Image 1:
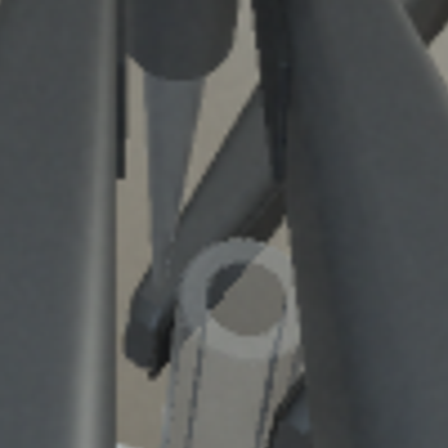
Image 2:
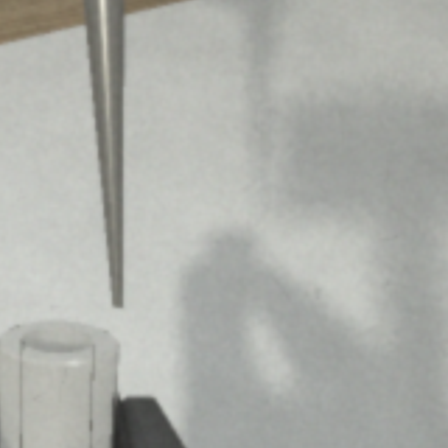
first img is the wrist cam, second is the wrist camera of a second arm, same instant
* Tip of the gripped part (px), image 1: (159, 284)
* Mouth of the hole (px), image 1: (246, 298)
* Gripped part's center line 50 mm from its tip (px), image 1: (176, 53)
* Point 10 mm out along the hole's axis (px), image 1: (254, 246)
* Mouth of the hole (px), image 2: (57, 339)
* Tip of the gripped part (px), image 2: (118, 307)
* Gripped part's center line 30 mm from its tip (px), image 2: (106, 66)
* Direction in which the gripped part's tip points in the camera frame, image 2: [0.06, 0.99, 0.14]
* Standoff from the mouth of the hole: 2.3 mm
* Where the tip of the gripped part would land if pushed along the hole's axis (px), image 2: (117, 324)
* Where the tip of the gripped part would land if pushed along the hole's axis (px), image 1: (157, 295)

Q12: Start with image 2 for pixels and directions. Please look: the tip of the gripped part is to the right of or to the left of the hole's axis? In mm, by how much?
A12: Right, 7.3 mm

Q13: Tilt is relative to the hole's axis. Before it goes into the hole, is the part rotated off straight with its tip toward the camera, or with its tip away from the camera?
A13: It's rotated with its tip toward the camera.

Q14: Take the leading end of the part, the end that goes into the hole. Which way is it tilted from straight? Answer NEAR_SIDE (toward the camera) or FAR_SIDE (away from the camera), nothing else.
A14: NEAR_SIDE

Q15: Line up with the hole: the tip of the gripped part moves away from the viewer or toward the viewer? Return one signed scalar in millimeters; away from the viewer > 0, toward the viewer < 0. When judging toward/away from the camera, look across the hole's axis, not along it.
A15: -6.2

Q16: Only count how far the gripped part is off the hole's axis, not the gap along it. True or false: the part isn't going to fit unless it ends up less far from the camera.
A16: True
